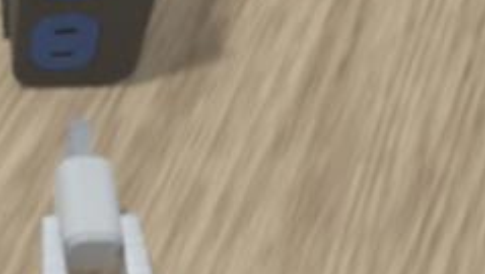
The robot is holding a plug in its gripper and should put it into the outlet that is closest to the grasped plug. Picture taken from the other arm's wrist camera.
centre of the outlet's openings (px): (64, 44)
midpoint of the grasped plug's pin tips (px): (76, 131)
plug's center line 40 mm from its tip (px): (90, 244)
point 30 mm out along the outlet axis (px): (73, 117)

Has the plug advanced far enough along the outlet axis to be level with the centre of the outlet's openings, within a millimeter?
no
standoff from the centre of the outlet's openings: 0.036 m
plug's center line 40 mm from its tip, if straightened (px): (90, 244)
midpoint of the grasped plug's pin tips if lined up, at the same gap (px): (75, 131)
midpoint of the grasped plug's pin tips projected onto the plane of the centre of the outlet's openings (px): (65, 44)

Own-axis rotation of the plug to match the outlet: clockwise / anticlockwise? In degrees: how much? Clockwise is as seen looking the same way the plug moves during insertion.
0.0°

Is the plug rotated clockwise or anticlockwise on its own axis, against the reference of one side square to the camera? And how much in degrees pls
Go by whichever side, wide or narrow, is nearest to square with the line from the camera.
clockwise, 10.3°

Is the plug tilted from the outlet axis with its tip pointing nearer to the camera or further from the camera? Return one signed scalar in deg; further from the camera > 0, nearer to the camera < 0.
0.0

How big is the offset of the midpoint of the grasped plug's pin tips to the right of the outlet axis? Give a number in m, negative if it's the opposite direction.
0.000

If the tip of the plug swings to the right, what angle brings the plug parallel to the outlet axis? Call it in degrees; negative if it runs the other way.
0.0
